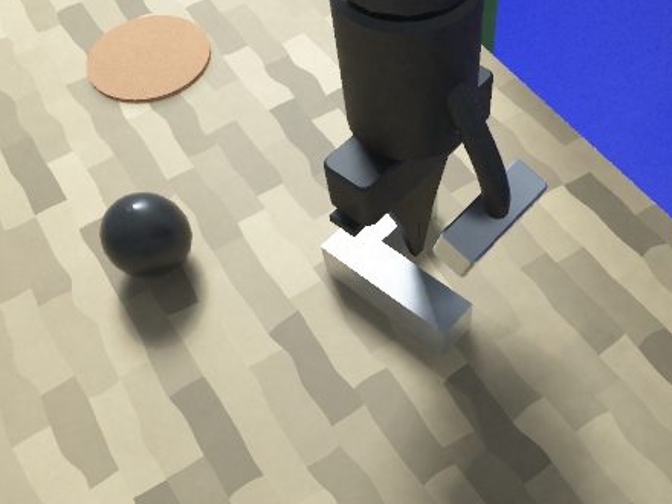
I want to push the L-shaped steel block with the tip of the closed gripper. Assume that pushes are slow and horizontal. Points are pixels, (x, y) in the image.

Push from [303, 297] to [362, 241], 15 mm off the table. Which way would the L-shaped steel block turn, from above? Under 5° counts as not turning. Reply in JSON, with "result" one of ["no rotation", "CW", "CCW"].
{"result": "CW"}
